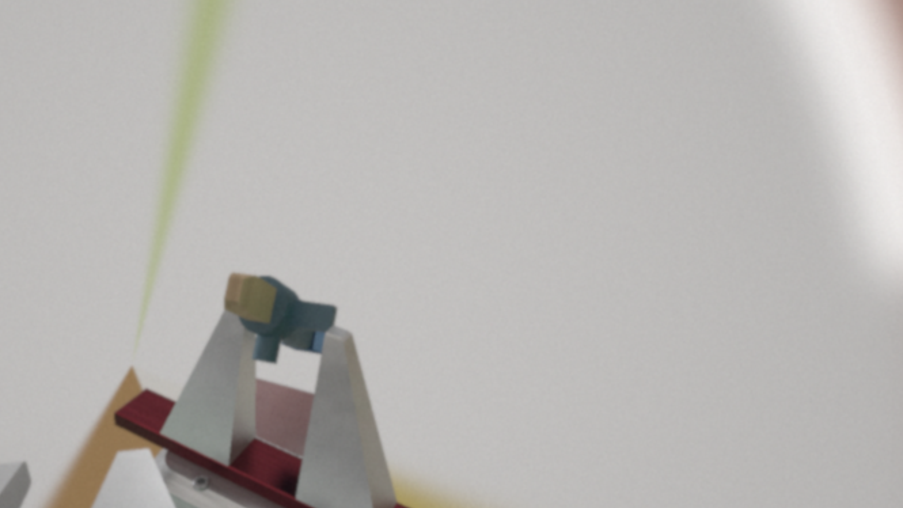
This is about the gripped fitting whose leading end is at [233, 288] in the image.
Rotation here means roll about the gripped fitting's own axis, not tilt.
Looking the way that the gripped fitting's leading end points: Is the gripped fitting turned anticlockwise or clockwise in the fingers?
Clockwise
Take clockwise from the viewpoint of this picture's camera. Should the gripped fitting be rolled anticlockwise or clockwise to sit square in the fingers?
Clockwise
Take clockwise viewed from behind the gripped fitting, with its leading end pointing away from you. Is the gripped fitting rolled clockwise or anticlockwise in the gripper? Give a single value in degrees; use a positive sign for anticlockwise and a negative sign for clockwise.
-11
